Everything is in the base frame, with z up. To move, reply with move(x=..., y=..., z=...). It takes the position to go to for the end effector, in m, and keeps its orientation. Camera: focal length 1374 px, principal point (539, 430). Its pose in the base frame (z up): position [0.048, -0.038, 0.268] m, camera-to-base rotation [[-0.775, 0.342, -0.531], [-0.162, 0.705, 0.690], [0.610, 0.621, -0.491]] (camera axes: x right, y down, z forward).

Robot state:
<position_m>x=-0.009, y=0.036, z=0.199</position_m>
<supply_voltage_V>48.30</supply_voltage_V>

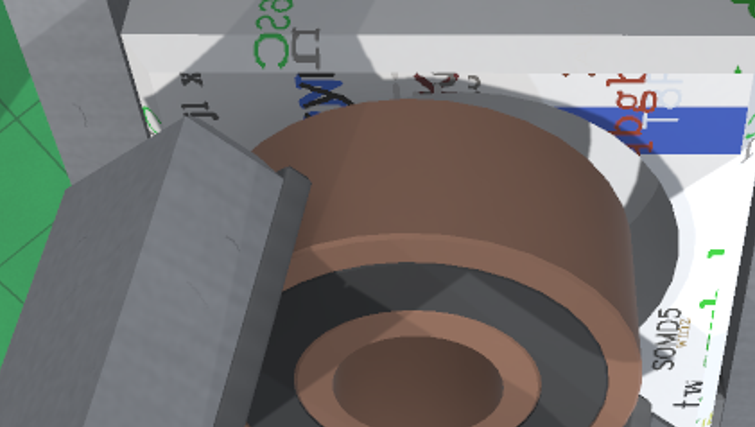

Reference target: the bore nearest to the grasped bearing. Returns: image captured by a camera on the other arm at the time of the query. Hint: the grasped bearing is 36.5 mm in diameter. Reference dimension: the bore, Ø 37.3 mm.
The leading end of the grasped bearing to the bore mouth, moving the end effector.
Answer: move(x=-0.014, y=0.037, z=0.200)

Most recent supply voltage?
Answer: 48.30 V
